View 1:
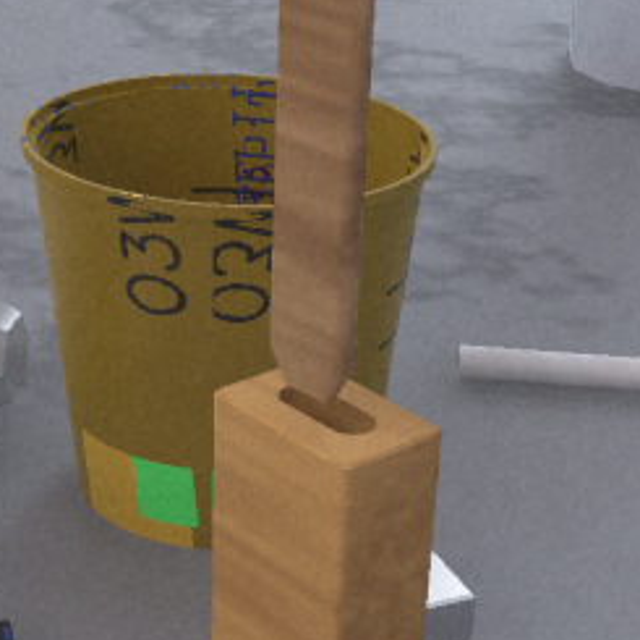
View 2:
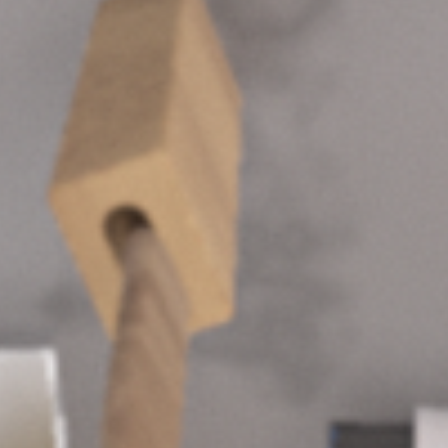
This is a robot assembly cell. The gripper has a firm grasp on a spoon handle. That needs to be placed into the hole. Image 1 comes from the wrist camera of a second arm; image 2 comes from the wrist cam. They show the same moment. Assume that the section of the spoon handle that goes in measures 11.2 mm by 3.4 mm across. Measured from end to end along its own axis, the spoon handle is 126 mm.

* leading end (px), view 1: [310, 389]
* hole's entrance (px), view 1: [327, 408]
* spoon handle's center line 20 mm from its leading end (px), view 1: [317, 211]
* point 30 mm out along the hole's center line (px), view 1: [340, 139]
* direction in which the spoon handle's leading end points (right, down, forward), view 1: [-0.07, 0.85, 0.52]
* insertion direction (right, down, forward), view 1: [-0.07, 0.86, 0.50]
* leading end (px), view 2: [161, 258]
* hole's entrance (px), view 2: [139, 256]
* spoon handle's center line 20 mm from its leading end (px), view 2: [152, 337]
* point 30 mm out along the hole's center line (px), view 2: [121, 384]
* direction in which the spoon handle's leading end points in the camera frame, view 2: [0.10, -0.47, 0.88]
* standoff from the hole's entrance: 3.3 mm
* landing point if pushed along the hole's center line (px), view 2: [162, 246]
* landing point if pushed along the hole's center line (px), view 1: [309, 417]
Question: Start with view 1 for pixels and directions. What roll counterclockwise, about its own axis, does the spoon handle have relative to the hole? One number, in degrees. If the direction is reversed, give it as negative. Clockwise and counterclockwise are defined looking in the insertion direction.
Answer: 3.9
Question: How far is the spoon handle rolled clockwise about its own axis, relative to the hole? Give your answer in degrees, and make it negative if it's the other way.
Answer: -3.9
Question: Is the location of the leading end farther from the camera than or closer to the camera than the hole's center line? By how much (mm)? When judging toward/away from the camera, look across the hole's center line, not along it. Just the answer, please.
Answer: 2.2 mm closer
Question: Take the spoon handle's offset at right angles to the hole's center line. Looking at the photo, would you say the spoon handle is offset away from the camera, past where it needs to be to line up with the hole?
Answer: No
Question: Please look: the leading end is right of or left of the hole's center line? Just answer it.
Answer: left
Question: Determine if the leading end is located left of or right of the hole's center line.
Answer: left
